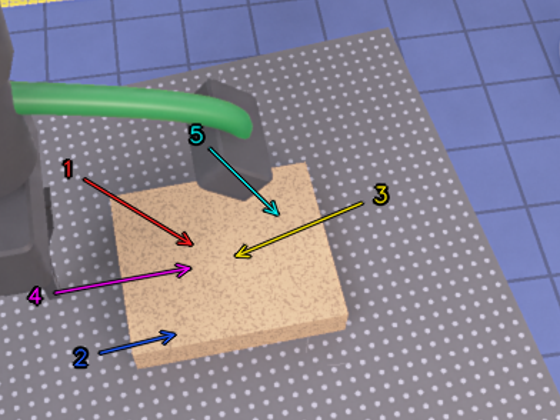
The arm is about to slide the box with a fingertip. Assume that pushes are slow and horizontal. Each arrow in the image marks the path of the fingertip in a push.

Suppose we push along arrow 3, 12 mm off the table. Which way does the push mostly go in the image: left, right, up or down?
left

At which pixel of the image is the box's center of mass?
(224, 261)

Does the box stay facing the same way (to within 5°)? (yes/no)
yes
